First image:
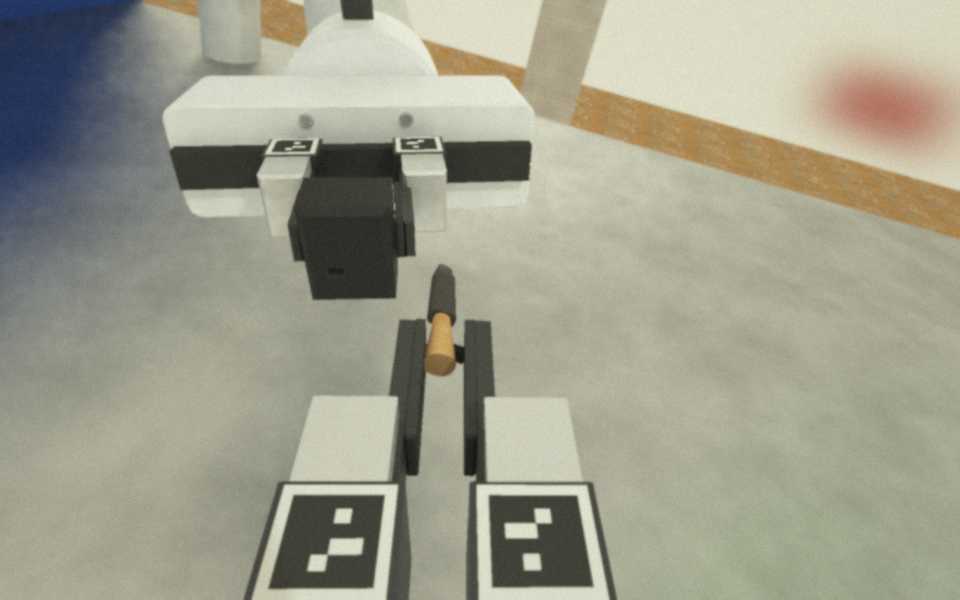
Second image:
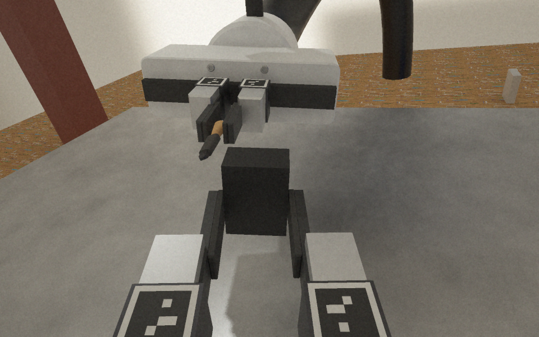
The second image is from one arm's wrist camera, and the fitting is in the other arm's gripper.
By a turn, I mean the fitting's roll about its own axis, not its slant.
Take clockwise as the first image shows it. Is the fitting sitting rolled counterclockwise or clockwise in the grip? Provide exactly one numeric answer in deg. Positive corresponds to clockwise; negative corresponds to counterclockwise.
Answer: 23
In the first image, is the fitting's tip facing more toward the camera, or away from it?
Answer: Away
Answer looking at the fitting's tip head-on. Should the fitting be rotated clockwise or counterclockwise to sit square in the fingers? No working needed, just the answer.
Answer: Clockwise
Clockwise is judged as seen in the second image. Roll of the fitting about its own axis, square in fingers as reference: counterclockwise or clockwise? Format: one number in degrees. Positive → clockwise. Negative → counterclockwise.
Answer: -23
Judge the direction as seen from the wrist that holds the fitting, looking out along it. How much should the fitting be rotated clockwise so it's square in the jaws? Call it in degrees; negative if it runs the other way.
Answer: -23
